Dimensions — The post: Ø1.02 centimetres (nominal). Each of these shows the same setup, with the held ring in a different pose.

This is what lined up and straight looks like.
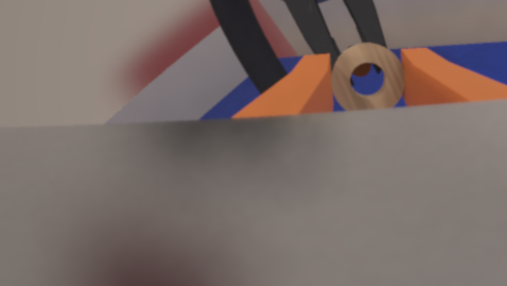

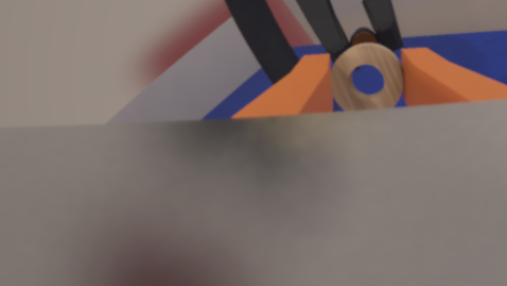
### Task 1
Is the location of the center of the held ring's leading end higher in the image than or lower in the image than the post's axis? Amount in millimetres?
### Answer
9.8 mm lower

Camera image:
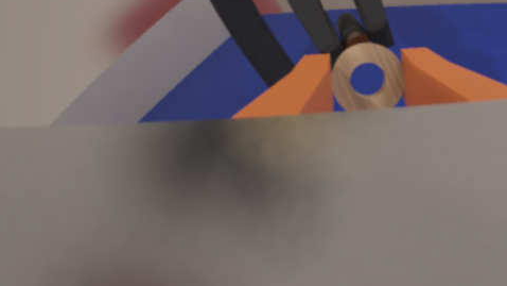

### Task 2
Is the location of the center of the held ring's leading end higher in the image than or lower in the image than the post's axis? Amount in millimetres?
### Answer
6.7 mm lower

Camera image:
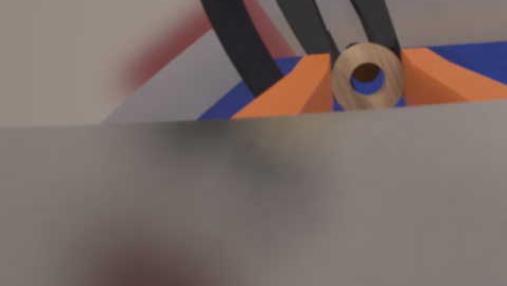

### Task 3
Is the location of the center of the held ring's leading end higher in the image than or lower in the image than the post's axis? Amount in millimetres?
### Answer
3.3 mm lower

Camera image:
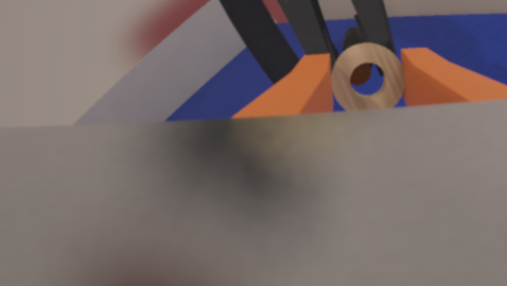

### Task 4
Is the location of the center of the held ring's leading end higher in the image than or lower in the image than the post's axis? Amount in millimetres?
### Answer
0.6 mm lower

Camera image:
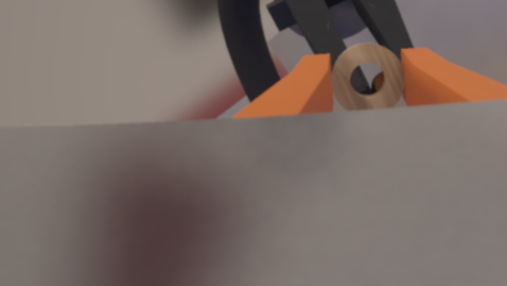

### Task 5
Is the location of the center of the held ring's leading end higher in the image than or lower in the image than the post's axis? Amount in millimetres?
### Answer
1.0 mm higher

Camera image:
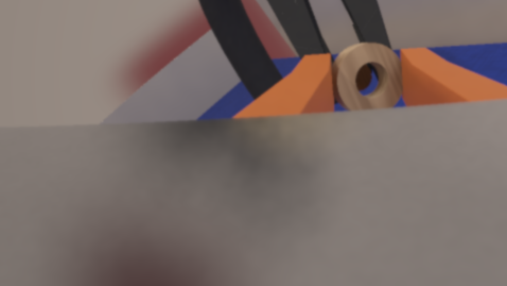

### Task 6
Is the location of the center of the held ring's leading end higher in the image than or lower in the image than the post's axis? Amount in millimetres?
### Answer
0.1 mm lower

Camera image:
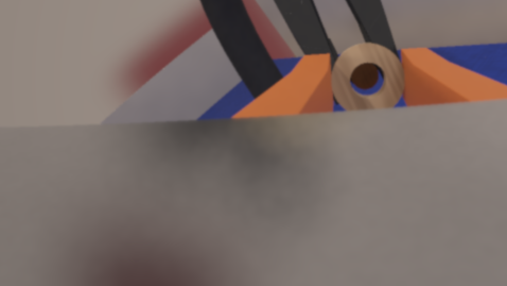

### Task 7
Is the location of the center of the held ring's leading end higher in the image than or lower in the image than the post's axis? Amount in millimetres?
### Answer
0.0 mm
